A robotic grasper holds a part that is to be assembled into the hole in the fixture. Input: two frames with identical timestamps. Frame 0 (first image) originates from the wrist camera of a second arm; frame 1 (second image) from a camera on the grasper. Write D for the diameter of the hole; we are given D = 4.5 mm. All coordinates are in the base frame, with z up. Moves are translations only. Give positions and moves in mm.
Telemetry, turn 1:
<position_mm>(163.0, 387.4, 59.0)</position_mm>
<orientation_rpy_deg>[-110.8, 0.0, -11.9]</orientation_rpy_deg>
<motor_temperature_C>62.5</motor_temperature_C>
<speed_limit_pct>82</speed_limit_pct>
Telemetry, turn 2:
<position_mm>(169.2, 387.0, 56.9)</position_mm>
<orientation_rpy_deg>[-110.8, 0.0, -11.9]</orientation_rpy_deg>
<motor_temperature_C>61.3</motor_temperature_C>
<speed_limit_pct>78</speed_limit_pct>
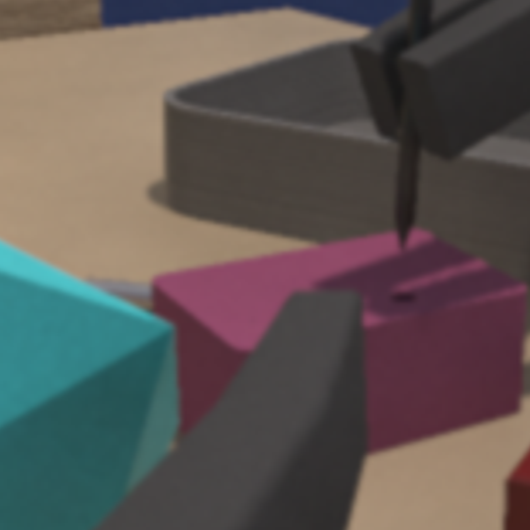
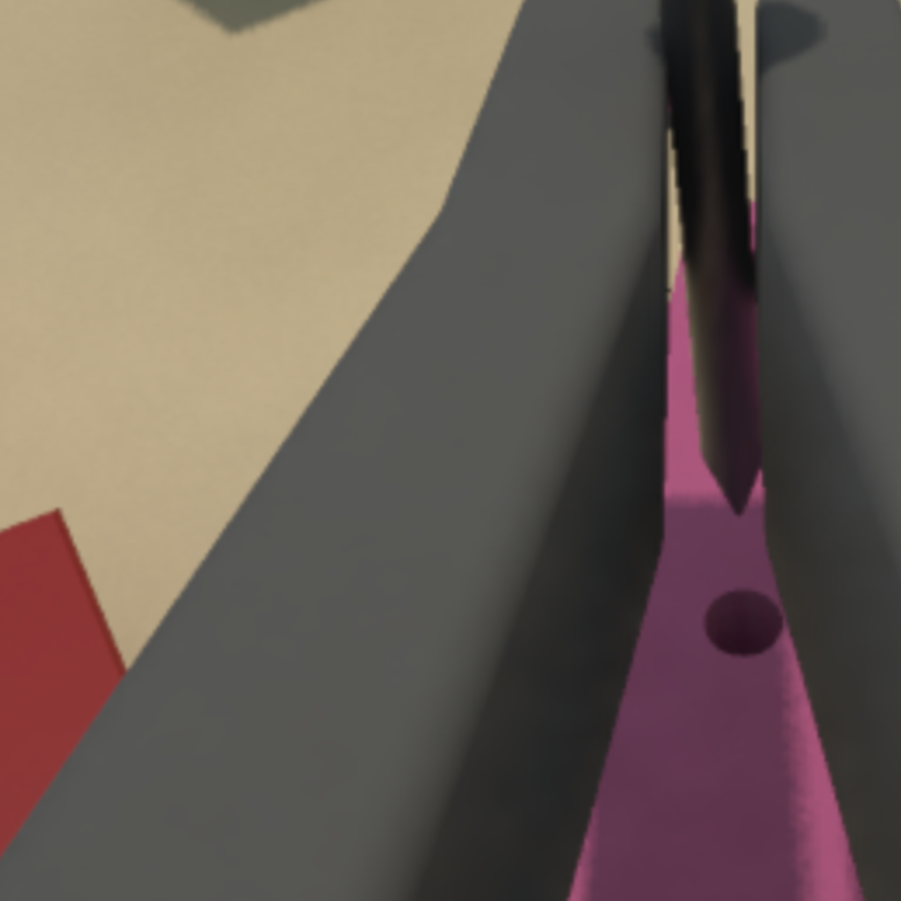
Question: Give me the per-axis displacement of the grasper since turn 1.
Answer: (6.2, -0.4, -2.1)
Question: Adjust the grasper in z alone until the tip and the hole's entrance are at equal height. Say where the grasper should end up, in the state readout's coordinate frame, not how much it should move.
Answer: (169.2, 387.0, 48.2)
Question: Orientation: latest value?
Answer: [-110.8, 0.0, -11.9]
